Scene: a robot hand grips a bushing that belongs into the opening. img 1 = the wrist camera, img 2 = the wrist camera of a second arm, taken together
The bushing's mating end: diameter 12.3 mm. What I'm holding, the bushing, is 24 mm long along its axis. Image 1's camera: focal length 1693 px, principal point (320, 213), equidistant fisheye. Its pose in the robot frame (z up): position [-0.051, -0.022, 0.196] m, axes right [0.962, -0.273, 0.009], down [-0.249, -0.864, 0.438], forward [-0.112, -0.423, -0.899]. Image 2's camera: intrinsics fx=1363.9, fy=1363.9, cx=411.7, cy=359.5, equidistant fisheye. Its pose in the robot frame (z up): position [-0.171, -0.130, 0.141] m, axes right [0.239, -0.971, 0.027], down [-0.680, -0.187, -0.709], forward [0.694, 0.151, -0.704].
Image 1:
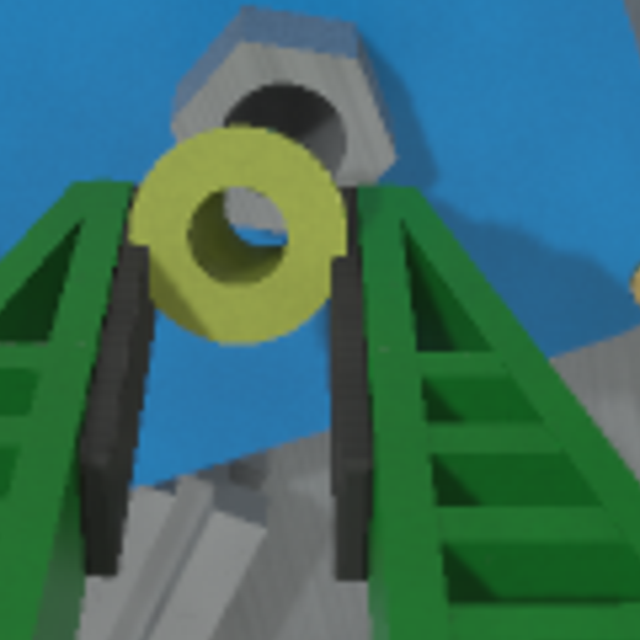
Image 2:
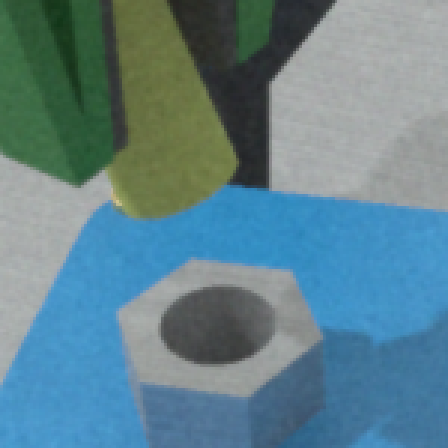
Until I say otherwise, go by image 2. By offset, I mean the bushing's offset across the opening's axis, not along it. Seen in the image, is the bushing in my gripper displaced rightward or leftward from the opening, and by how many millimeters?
Leftward, 2 mm
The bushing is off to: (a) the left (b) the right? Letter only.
a
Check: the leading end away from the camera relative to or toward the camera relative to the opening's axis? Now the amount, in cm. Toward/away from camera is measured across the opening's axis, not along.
away, 0.1 cm
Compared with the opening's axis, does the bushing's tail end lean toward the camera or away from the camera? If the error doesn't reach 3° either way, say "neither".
away
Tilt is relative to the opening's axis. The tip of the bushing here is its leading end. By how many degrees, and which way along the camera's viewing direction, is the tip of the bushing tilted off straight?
10° toward the camera
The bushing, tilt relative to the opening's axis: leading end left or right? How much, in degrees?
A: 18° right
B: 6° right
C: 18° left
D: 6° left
A
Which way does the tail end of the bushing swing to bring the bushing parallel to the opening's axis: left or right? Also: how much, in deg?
right, 18°
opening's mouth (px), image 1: (283, 142)
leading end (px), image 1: (267, 204)
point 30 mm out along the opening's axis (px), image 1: (279, 284)
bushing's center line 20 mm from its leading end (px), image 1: (243, 230)
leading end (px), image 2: (179, 182)
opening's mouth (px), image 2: (218, 324)
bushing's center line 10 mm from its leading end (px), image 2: (139, 98)
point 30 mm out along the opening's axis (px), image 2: (197, 91)
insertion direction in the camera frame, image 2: [-0.03, 0.71, 0.70]
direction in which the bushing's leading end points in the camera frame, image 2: [0.30, 0.75, 0.59]
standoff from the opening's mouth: 1.9 cm
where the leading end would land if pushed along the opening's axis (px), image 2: (194, 323)
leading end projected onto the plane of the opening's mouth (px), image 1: (271, 121)
